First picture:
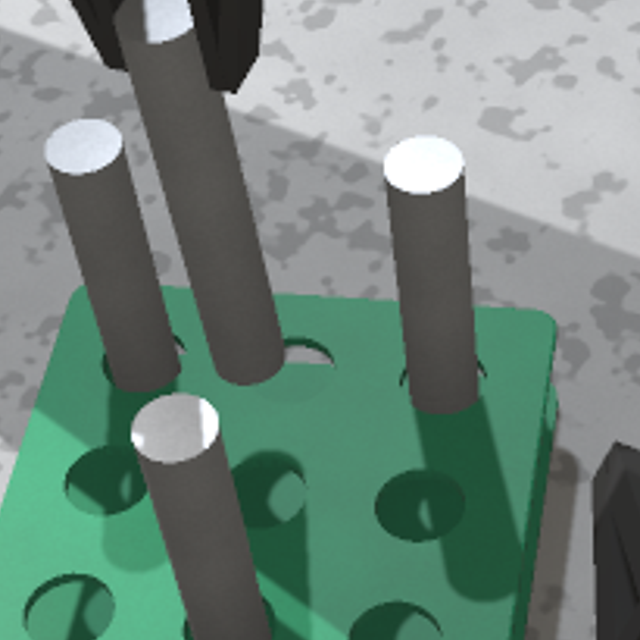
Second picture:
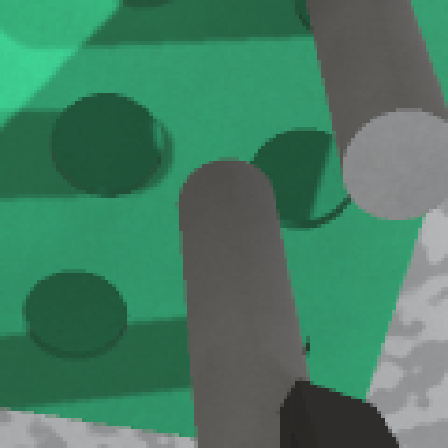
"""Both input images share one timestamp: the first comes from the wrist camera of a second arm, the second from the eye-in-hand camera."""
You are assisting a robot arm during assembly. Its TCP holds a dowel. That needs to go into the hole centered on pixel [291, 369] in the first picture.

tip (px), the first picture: (249, 357)
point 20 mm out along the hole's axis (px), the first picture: (276, 287)
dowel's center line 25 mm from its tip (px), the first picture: (219, 243)
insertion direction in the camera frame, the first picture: [0.07, 0.55, 0.83]
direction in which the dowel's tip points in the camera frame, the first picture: [0.11, 0.57, 0.82]
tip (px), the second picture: (226, 203)
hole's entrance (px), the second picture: (302, 180)
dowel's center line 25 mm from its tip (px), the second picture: (239, 302)
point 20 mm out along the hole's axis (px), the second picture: (314, 254)
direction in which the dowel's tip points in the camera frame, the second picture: [-0.02, -0.57, 0.82]
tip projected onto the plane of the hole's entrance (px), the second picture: (221, 146)
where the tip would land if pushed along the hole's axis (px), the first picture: (263, 420)
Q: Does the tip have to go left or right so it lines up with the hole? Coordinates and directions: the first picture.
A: right
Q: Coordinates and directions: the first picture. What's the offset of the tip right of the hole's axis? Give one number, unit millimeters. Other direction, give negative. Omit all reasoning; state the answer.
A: -6
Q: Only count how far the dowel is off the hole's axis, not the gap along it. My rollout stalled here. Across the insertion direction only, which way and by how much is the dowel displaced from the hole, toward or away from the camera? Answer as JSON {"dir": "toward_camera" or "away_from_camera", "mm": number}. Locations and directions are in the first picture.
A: {"dir": "toward_camera", "mm": 10}
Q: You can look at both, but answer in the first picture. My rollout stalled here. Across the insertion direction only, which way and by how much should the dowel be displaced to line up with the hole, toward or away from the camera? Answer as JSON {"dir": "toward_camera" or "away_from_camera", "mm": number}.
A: {"dir": "away_from_camera", "mm": 10}
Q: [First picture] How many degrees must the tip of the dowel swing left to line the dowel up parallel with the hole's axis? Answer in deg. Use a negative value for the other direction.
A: 2
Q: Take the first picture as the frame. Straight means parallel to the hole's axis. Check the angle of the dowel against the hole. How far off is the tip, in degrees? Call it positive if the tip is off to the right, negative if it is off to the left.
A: +2°
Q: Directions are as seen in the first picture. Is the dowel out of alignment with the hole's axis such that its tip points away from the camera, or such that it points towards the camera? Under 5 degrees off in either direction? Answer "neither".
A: neither
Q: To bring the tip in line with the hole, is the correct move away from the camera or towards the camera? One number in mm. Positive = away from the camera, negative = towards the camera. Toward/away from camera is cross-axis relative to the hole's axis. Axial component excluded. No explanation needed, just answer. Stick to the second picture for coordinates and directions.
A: 6
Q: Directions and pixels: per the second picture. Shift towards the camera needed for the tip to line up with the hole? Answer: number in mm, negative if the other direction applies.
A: -6
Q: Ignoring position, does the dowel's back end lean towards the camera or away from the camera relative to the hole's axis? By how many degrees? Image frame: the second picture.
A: 2 degrees towards
